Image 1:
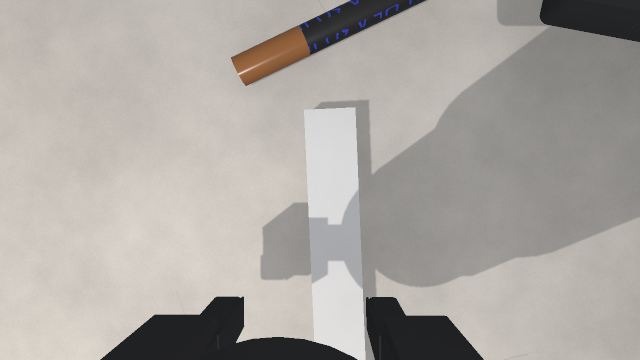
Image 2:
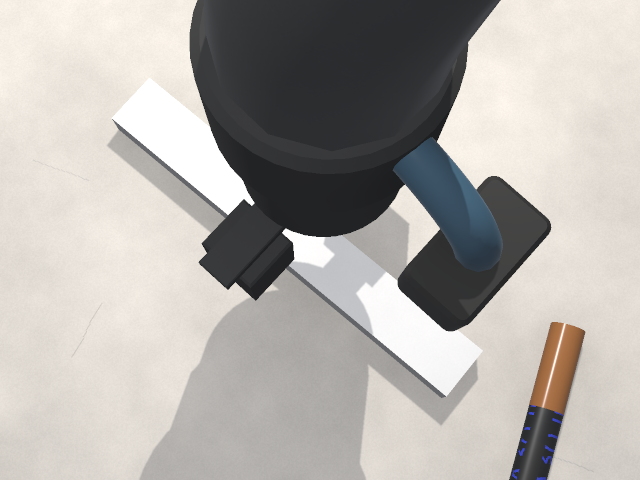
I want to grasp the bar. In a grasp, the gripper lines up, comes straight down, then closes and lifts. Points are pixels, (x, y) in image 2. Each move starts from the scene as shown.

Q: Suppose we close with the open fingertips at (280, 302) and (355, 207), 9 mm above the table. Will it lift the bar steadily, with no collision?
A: Yes

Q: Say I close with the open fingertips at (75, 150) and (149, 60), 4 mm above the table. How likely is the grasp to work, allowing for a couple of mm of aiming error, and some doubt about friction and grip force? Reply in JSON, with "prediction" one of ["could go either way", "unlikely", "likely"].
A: {"prediction": "could go either way"}

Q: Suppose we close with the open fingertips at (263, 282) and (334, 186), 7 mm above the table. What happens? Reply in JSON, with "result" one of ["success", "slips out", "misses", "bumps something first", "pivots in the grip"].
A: {"result": "success"}

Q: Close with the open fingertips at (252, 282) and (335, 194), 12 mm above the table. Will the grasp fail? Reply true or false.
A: false

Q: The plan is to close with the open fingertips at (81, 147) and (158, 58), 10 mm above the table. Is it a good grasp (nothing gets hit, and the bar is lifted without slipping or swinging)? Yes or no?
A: Yes

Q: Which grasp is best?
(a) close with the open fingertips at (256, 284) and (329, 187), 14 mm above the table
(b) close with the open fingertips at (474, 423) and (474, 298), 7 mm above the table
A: (a)

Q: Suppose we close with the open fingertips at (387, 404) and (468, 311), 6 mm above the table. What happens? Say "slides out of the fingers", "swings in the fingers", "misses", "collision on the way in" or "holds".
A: holds
